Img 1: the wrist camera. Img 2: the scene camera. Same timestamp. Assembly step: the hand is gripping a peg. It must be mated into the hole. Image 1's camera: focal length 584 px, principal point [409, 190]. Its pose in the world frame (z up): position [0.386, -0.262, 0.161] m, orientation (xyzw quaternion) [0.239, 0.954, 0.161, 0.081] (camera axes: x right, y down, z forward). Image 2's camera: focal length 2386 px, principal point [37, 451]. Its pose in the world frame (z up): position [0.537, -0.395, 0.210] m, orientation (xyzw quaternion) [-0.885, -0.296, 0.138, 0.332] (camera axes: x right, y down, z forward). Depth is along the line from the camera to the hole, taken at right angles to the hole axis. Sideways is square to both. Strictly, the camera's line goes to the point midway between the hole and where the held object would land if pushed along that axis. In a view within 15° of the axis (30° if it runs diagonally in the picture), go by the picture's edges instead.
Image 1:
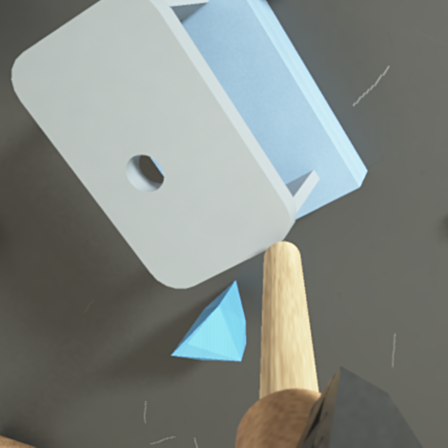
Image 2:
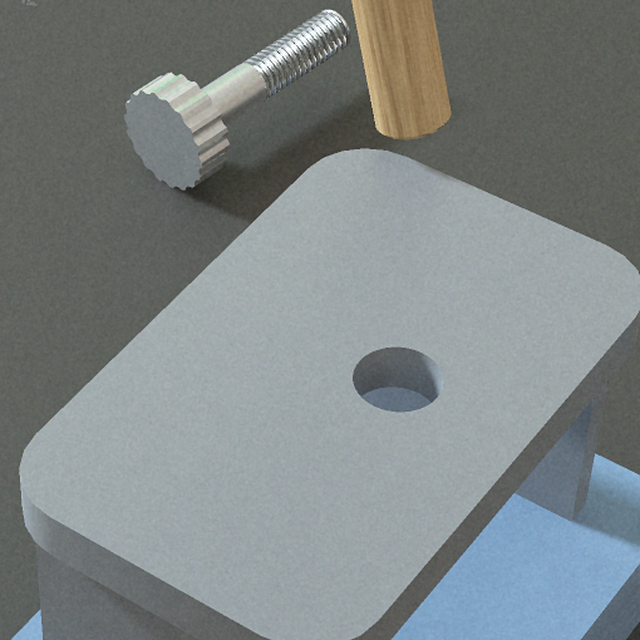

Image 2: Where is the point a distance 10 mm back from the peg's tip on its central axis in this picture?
[398, 35]
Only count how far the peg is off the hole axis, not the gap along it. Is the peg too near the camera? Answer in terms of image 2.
No
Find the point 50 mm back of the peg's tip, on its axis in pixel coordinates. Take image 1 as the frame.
[289, 390]
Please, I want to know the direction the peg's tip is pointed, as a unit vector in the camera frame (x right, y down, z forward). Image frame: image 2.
[0.25, 0.81, 0.54]
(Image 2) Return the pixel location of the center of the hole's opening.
[398, 379]
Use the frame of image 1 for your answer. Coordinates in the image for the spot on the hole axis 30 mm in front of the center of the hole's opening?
[53, 231]
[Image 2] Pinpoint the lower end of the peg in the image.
[414, 124]
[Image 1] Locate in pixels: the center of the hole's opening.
[145, 173]
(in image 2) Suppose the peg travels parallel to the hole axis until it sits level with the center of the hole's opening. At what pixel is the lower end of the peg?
[412, 140]
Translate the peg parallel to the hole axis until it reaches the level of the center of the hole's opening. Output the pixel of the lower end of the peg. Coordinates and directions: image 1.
[284, 252]
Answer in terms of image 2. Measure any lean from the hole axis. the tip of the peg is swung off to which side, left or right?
right
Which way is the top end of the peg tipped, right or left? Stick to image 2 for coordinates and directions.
It's tipped left.
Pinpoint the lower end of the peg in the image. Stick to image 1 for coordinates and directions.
[282, 257]
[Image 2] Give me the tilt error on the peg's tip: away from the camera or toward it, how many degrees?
Toward the camera, 12°
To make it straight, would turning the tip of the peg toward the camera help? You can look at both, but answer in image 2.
No
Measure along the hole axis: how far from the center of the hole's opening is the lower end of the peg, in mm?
2.2 mm
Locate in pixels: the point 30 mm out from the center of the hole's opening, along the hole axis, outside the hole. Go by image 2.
[421, 130]
